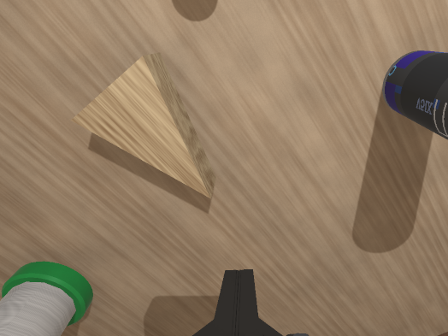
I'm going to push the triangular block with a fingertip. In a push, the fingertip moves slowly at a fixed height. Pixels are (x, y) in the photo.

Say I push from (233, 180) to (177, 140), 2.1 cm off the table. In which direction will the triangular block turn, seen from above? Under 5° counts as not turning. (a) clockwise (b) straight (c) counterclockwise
a
